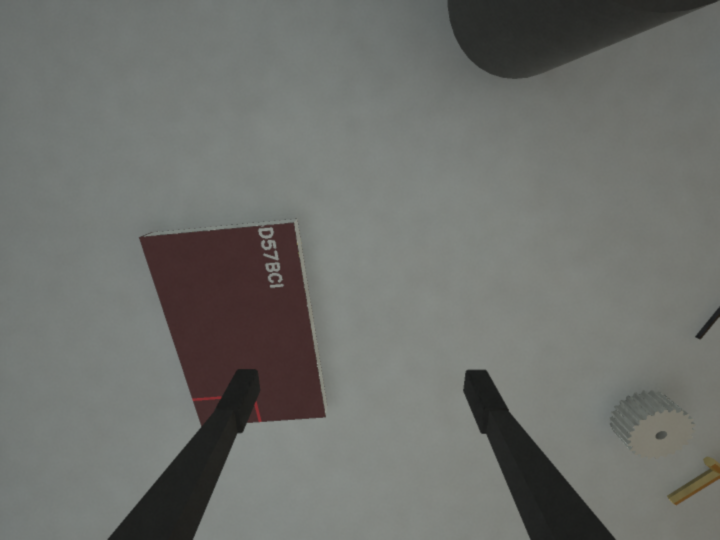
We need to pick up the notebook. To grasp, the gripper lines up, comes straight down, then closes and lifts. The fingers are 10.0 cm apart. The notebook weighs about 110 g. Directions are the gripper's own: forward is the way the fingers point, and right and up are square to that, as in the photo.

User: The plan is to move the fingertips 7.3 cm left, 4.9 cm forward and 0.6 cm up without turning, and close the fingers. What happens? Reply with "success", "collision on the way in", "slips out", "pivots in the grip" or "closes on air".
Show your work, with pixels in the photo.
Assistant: Open fingertips: (163, 320) and (324, 321)
Their height above the table: 0.5 cm
Way in: clear.
The fingers overlap it by 0.6 cm from their tips.
Width at the pads: 8.6 cm
Once gripped, the pads press on it about 5° from head-on.
Weight: about 110 g
Center of mass: (244, 331), 0.8 cm horizontally from the middle of where it's gripped
The pads can hold that.
Answer: success

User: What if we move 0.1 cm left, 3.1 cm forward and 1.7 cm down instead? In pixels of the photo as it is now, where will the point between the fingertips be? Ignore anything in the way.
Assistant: (360, 369)

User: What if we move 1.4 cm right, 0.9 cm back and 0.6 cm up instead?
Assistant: (393, 382)
